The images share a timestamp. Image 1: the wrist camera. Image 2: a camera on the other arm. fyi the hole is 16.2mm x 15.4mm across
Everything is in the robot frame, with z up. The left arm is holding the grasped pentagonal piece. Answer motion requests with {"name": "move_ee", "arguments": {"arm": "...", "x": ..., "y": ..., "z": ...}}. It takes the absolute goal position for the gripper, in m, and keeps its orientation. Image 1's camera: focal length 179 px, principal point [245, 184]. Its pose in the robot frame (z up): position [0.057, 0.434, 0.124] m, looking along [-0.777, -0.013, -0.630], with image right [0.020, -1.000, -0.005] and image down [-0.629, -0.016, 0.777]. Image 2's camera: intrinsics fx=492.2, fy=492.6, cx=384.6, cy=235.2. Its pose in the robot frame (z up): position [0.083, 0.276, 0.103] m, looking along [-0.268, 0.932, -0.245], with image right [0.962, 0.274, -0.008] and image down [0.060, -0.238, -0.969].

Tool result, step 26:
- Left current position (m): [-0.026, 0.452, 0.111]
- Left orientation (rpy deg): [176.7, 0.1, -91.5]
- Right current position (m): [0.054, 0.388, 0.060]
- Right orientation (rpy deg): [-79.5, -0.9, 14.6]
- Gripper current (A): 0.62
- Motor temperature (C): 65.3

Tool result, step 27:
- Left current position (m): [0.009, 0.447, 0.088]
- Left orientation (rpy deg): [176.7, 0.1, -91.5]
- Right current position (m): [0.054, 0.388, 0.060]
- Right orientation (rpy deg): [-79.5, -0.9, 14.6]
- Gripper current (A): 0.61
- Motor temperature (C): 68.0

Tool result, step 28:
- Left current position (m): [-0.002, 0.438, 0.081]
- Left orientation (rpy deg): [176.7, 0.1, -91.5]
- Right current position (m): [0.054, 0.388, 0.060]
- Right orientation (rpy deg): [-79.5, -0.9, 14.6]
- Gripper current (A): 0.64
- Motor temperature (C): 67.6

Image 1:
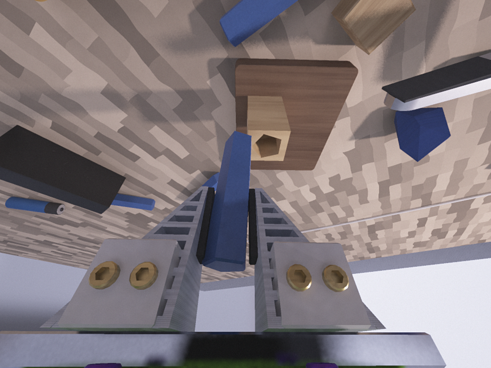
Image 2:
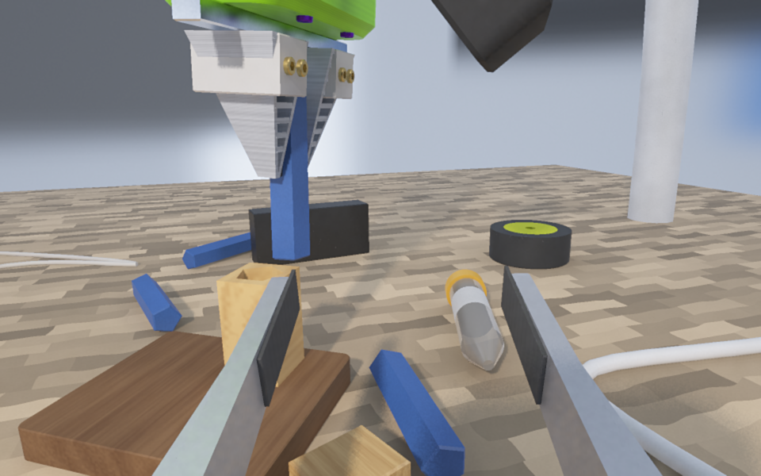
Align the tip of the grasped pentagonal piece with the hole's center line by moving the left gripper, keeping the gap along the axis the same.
{"name": "move_ee", "arguments": {"arm": "left", "x": -0.007, "y": 0.423, "z": 0.081}}
